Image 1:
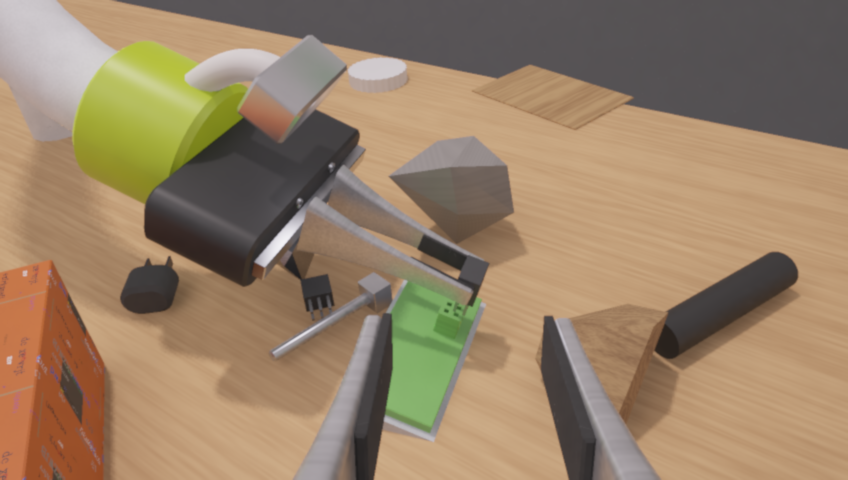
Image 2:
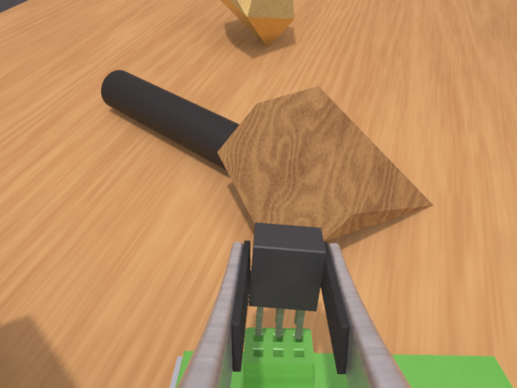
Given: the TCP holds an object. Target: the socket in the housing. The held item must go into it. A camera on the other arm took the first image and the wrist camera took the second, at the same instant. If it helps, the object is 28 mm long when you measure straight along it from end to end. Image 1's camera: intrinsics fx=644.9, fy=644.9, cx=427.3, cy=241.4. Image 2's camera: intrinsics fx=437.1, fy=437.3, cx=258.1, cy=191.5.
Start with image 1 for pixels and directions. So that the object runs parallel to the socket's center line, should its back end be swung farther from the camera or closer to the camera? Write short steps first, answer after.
Tip at (462, 305)
20 mm back along its center line: (470, 279)
If it were straight, that would be at (471, 277)
The difference has a component of 2.2 px closer to the camera
At about 1.39 px/mm, that's 2.2 / 1.39 = 1.6 mm
Its back end leans asin(1.6 / 20) = 5° that way, so its tip points farther from the camera
=> farther

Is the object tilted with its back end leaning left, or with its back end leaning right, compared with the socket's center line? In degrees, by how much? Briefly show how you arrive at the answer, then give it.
Tip at (462, 305)
20 mm back along its center line: (470, 279)
If it were straight, that would be at (471, 277)
The difference has a component of 0.1 px left
At about 2.07 px/mm, that's 0.1 / 2.07 = 0.0 mm
Its back end leans asin(0.0 / 20) = 0° that way
=> 0 deg

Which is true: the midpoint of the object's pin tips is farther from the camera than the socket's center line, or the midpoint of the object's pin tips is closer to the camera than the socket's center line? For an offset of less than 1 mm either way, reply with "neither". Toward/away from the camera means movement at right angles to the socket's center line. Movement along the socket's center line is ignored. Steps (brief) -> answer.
Image 1: tip at (462, 305), socket at (454, 305)
Image 2: tip at (277, 327), socket at (278, 344)
Let g be the gap along the axis, d the offset away from image 1's camera, and s the offset to the right in image 1
s ≈ 3.6 mm
In image 1 it looks 1.5 mm out along the axis: 0.71 g + 0.71 d - 0.01 s = 1.5
In image 2 it looks -0.2 mm across the axis (right is positive): -1.0 d - 0.08 s = -0.2
Solving: g = 2.3 mm, d = -0.1 mm
=> neither

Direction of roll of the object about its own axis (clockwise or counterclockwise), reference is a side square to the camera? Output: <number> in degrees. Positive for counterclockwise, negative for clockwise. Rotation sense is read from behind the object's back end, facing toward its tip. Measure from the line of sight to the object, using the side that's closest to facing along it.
-3
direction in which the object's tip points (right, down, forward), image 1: [-0.18, 0.69, 0.70]
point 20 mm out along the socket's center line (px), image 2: (279, 280)
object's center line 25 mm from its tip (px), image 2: (287, 245)
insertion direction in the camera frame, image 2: [0.00, 0.91, 0.42]
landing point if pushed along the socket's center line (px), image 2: (277, 334)
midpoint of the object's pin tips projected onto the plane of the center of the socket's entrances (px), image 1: (461, 308)

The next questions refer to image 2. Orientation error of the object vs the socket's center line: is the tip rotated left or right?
left

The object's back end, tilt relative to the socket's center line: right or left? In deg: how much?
right, 4 deg
